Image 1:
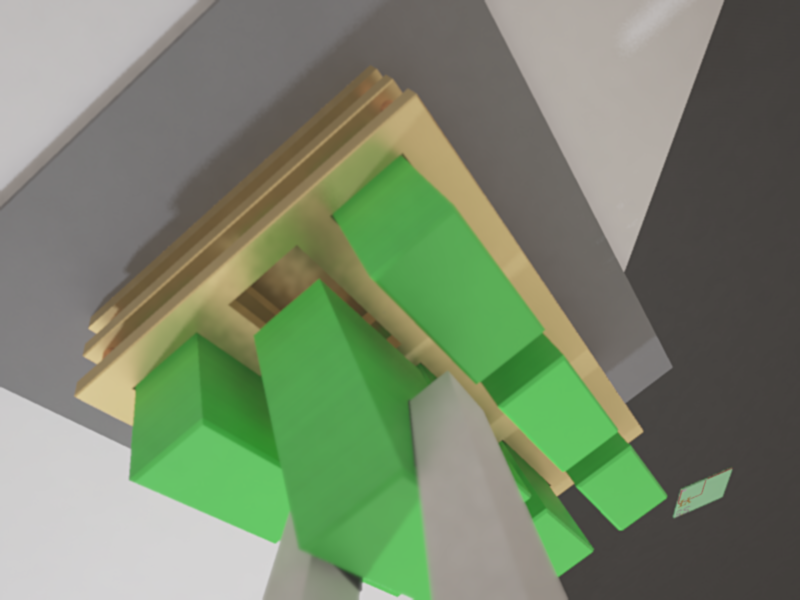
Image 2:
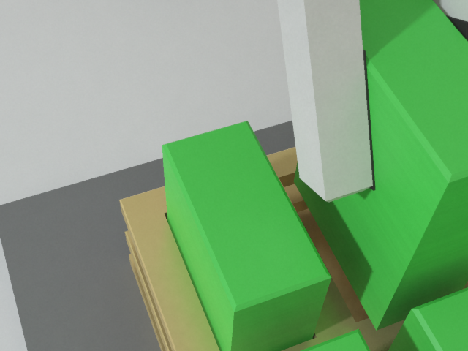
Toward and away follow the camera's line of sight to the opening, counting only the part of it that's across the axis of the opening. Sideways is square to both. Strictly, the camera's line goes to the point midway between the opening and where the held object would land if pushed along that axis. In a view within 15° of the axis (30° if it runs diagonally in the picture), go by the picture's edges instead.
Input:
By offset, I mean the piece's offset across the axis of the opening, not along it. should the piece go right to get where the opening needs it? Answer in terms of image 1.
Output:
no
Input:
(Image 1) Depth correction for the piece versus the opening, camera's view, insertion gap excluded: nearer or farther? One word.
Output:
nearer
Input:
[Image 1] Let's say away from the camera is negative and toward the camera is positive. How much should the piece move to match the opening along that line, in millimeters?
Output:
+6.4 mm
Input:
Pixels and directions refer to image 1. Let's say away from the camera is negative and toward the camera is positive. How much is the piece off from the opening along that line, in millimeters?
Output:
-6.4 mm
